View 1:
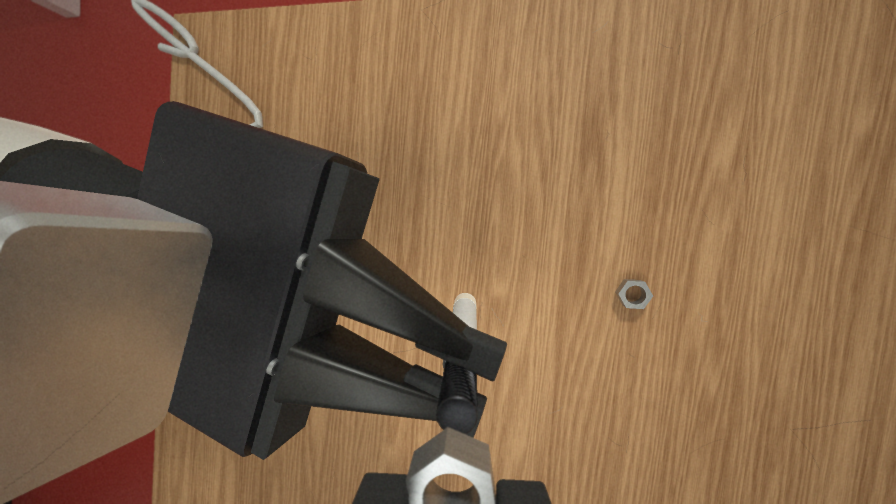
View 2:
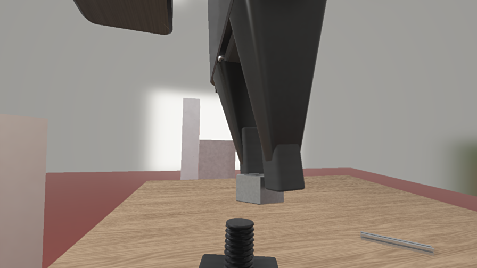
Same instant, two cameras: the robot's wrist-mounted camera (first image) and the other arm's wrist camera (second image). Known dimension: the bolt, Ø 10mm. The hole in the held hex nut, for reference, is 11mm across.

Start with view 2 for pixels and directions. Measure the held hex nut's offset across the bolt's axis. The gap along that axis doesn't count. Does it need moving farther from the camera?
No.
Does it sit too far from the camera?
Yes.
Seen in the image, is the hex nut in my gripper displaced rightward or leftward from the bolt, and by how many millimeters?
Rightward, 6 mm
